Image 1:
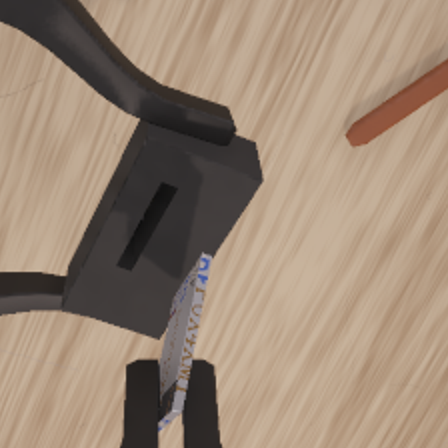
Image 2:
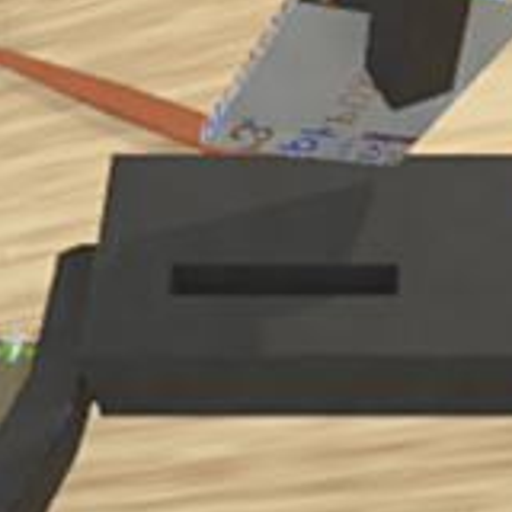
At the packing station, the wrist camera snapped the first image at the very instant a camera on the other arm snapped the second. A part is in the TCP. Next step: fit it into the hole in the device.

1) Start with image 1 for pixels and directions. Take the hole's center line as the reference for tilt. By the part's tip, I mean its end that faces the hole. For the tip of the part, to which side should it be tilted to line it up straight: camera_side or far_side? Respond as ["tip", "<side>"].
["tip", "far_side"]
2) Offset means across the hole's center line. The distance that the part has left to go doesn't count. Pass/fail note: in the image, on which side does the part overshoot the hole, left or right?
Right
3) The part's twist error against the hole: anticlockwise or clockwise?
The twist error is anticlockwise.
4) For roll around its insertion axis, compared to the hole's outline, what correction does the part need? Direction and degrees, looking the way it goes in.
Clockwise 9°
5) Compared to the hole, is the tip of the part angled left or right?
Right.
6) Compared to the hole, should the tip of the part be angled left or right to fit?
Left.
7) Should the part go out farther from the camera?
No
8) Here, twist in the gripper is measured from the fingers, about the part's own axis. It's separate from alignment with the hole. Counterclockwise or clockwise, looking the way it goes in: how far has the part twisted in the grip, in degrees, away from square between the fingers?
clockwise, 14 degrees
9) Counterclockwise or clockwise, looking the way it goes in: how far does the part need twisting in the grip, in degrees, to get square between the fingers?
counterclockwise, 14 degrees
